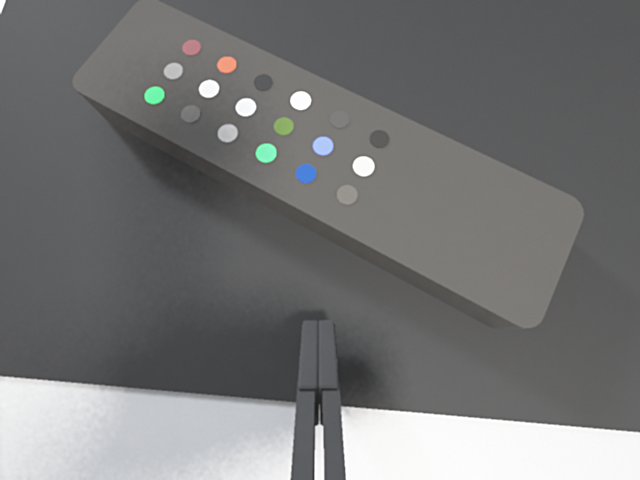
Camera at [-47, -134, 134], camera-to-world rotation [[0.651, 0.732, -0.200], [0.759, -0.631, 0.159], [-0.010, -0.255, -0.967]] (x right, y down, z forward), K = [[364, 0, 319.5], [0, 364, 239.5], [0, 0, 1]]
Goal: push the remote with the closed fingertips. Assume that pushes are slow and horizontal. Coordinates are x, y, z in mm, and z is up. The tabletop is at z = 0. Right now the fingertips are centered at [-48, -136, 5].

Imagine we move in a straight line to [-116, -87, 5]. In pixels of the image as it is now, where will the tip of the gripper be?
[300, 122]

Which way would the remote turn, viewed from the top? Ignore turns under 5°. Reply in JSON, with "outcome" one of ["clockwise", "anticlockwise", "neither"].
{"outcome": "neither"}

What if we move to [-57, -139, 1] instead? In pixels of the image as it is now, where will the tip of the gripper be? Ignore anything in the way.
[296, 324]
